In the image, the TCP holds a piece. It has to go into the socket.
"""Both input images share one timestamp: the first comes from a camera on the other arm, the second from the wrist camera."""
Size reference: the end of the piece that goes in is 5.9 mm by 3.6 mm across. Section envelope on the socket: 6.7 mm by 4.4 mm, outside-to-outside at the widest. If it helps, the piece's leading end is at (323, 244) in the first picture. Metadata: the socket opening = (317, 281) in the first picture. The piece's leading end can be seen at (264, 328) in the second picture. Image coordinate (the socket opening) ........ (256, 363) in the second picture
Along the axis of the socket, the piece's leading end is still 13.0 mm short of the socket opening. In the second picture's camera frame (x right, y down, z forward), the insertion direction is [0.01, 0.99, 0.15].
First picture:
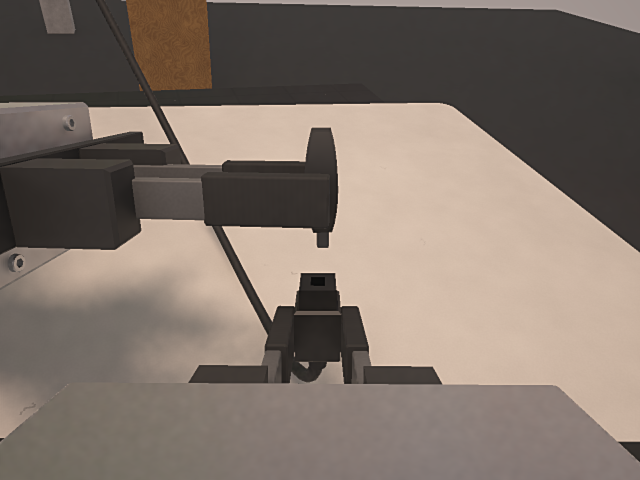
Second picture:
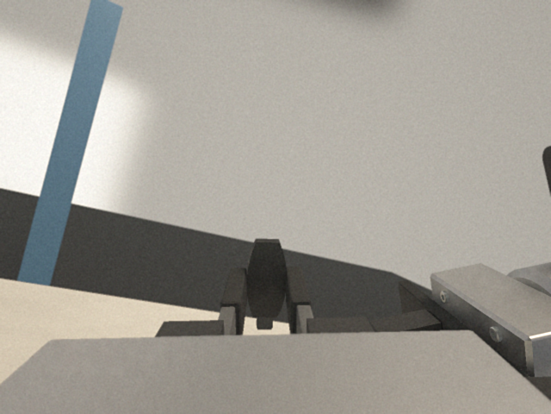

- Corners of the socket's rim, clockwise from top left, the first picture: (311, 276), (324, 277), (325, 285), (310, 285)
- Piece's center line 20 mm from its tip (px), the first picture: (321, 177)
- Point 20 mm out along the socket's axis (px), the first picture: (318, 218)
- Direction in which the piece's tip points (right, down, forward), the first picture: [0.02, 0.93, 0.37]
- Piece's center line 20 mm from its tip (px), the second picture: (266, 276)
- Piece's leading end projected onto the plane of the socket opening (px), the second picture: (264, 361)
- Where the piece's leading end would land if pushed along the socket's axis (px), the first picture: (322, 285)
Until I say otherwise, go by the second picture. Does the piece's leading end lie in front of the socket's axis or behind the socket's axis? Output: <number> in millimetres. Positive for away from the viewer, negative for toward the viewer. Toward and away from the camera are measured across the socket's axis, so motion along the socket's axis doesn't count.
1.7
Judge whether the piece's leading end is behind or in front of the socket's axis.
Behind
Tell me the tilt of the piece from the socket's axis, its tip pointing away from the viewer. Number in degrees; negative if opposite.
1
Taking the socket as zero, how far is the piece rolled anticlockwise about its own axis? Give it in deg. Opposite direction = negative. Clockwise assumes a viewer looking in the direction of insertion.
-1
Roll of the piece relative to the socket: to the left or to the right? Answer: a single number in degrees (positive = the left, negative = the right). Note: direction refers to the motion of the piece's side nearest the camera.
1
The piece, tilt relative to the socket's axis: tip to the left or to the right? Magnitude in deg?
3 degrees left
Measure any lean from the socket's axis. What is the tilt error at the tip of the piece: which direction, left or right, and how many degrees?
Left, 3°
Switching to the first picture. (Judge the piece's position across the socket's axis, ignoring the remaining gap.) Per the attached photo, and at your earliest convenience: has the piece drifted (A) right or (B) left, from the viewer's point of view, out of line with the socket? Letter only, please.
A
